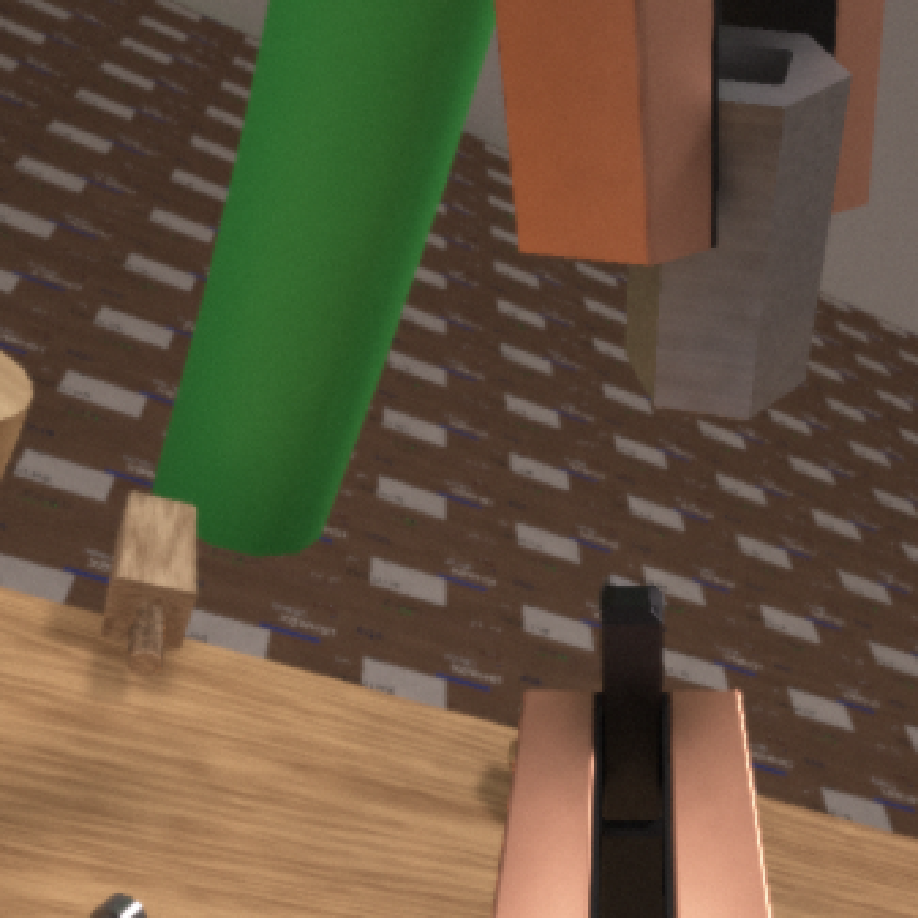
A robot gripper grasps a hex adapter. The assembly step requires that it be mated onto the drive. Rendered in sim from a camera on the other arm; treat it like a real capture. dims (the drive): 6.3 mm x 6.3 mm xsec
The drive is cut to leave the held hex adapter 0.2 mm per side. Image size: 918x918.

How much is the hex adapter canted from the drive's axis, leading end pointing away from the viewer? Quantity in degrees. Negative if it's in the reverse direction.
11
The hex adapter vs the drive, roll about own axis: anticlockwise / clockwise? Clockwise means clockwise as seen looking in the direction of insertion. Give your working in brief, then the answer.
Across its leading end, its midline runs from [630, 358] to [799, 382]
Matched to the drive, that would run from [628, 368] to [799, 372]
So it's rolled about 12° clockwise
So: Clockwise
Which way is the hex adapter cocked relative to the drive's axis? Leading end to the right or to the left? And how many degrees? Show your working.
Leading end at [714, 370]
20 mm back along its center line: [735, 139]
If it were straight, that would be at [724, 122]
The difference has a component of 9.6 px to the right
At about 13.29 px/mm, that's 9.6 / 13.29 = 0.7 mm
Its back end leans asin(0.7 / 20) = 2° that way, so its leading end points to the left
So: 2° left
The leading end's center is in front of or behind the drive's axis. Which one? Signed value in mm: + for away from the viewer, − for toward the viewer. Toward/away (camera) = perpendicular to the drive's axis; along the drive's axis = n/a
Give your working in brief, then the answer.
Leading end at [714, 370], drive at [631, 596]
Gap along the axis ≈ 26.1 mm
Pushed straight on, it lands at [704, 623]
Its miss has a component of 25.9 px toward the viewer
Scale that way ≈ 5.51 px/mm
Offset = 25.9 / 5.51 = 4.7 mm
So: -4.7
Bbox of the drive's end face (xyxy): [605, 582, 658, 610]
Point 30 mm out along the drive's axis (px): [631, 305]
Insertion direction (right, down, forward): [0.00, 0.81, 0.58]
